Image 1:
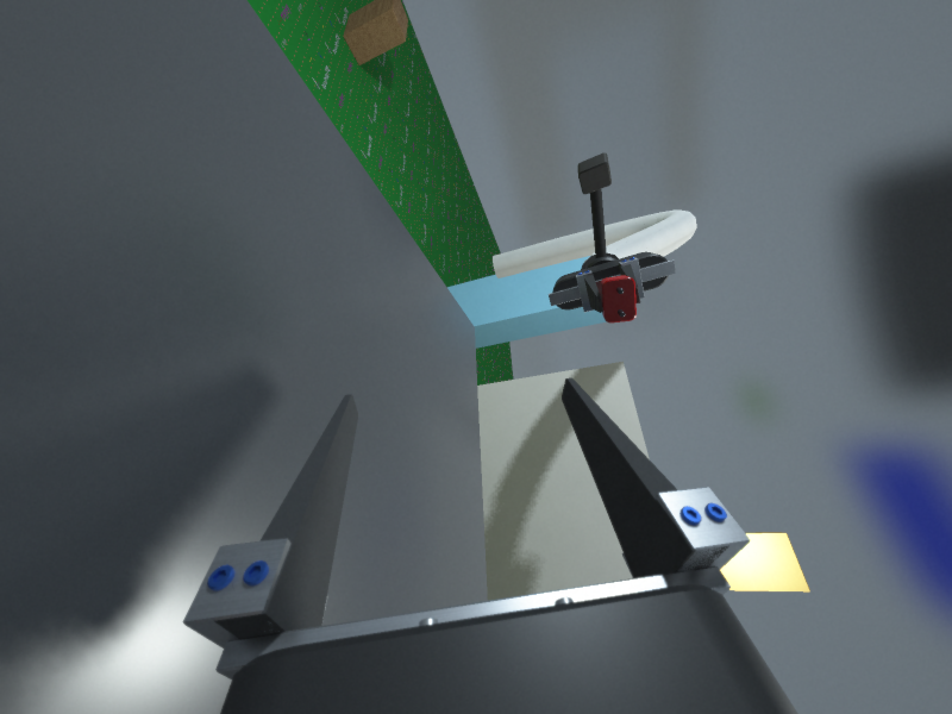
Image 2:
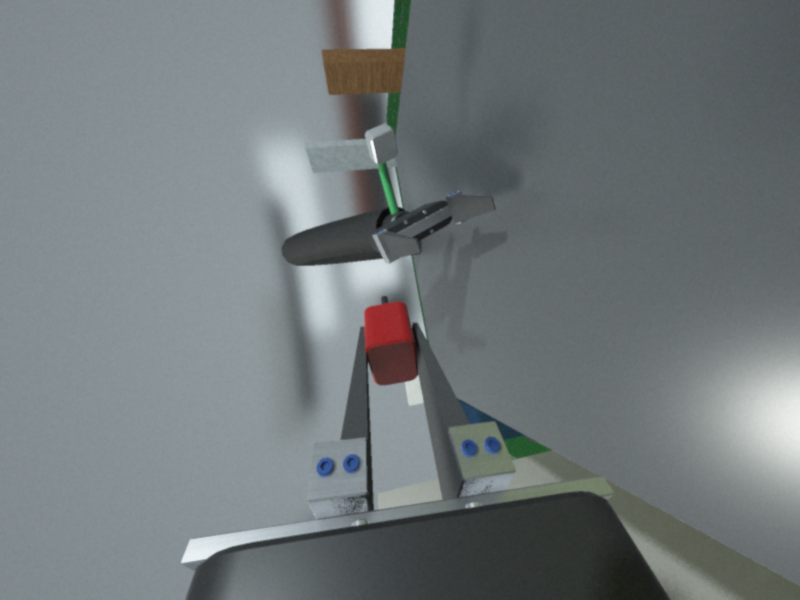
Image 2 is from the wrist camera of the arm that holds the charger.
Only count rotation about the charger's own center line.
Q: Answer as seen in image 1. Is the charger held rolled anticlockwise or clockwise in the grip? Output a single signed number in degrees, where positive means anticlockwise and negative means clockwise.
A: -7
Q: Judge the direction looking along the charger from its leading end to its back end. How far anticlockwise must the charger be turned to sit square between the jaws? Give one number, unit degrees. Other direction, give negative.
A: 7
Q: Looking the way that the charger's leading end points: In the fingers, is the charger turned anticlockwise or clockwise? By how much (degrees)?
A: anticlockwise, 7°
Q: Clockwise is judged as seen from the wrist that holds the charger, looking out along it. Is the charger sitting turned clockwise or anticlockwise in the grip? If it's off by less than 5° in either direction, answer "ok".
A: anticlockwise
